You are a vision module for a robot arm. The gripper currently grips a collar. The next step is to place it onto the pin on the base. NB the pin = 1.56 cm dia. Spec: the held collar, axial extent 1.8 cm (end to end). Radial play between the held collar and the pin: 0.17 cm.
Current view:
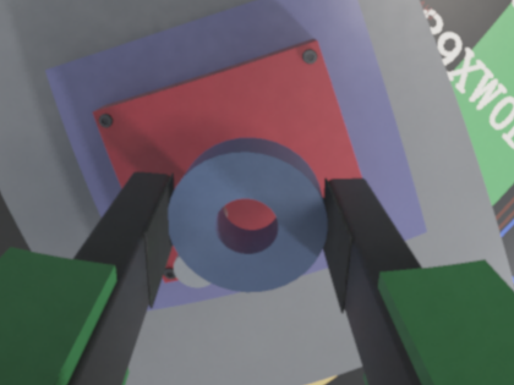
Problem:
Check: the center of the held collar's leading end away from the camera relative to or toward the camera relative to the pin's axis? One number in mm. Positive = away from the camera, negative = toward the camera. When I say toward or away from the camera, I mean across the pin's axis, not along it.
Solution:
-32
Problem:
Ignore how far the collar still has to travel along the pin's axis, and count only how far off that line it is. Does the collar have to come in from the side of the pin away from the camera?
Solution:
No
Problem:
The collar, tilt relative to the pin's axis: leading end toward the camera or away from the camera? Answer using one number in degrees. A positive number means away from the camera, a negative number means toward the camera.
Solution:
0.9
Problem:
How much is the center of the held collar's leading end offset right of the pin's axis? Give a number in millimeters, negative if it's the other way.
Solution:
15
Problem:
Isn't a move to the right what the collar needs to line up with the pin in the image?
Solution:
No
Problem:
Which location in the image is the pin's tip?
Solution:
(194, 270)
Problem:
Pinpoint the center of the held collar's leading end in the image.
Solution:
(250, 204)
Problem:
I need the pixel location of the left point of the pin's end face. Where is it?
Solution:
(173, 265)
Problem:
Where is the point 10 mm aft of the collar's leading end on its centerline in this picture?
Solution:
(248, 216)
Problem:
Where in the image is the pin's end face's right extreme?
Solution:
(216, 274)
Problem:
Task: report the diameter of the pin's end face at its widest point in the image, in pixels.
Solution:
43
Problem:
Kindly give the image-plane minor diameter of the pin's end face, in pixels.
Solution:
34
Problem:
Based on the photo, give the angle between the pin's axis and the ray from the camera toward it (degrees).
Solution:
32.8
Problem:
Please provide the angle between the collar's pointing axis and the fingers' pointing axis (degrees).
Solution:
4.3
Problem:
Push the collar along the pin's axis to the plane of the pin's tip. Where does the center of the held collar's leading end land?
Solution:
(250, 202)
